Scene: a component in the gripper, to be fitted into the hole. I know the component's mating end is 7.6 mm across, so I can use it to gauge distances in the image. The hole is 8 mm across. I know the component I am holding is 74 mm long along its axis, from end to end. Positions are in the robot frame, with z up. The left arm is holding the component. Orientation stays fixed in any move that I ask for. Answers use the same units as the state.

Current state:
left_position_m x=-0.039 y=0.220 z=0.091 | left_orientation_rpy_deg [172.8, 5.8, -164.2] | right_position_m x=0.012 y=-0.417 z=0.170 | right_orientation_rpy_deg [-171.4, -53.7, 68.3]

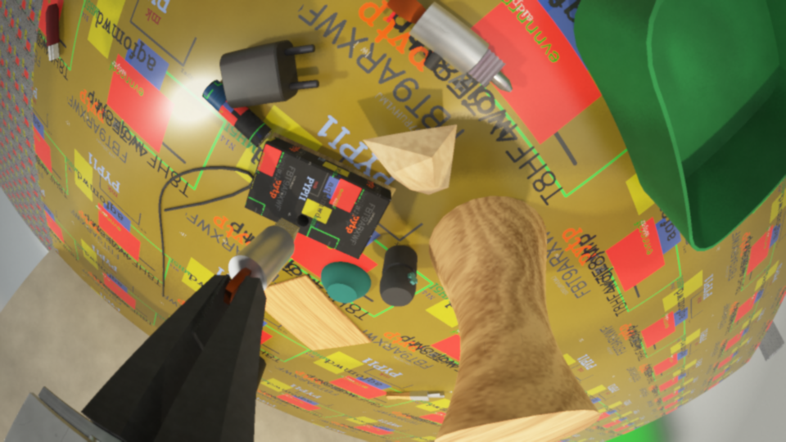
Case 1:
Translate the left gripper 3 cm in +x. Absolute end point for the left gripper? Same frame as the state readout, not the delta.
x=-0.009 y=0.220 z=0.091
